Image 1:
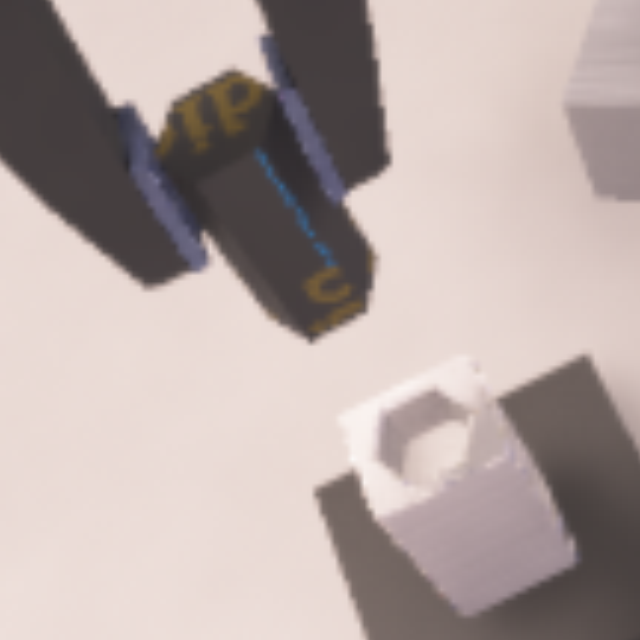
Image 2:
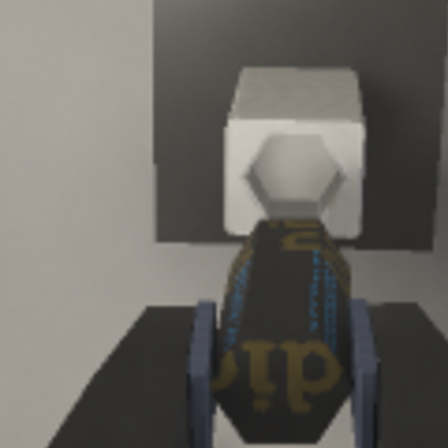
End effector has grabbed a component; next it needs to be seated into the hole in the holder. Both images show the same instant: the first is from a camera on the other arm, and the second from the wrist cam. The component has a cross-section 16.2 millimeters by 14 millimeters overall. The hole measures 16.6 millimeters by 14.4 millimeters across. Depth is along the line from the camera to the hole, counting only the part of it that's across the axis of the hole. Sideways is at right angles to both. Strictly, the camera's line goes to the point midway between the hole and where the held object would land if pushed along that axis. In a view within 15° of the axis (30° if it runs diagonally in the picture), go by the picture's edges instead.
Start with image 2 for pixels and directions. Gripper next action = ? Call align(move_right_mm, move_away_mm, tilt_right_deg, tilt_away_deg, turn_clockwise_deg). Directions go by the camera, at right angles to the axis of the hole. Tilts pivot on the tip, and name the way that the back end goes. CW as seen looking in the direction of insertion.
align(0.0, 0.1, 1, -1, 2)

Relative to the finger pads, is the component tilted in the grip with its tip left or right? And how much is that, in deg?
3 deg right

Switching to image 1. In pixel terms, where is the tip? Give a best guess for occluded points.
[323, 287]

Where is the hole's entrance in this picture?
[422, 433]

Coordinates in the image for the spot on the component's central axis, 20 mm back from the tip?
[258, 192]

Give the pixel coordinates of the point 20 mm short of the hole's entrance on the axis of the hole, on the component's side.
[372, 362]

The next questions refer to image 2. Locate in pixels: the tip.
[290, 266]

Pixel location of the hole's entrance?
[294, 180]

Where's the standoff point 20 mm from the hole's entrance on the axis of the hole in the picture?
[292, 221]

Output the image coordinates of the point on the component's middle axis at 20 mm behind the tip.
[284, 334]

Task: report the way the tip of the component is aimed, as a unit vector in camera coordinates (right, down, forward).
[0.03, -0.34, 0.94]

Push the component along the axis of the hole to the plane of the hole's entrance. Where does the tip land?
[294, 179]

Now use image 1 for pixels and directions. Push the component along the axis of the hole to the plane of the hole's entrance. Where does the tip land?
[422, 433]
